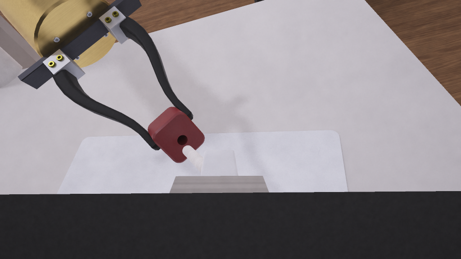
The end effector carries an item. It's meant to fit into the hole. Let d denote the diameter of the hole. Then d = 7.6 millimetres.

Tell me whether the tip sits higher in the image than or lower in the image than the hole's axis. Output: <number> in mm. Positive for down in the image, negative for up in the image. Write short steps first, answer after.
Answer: Tip at (187, 150), hole at (182, 140)
Gap along the axis ≈ 12.7 mm
Pushed straight in, it lands at (182, 145)
Its miss has a component of 5.1 px down in the image
Scale that way ≈ 1.32 px/mm
Offset = 5.1 / 1.32 = 3.9 mm
Answer: 3.9
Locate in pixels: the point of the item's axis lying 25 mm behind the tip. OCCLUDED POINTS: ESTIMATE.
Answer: (199, 162)
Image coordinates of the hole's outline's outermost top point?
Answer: (182, 135)
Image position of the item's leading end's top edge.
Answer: (187, 145)
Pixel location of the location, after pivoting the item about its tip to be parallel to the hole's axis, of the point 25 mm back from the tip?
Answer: (199, 162)
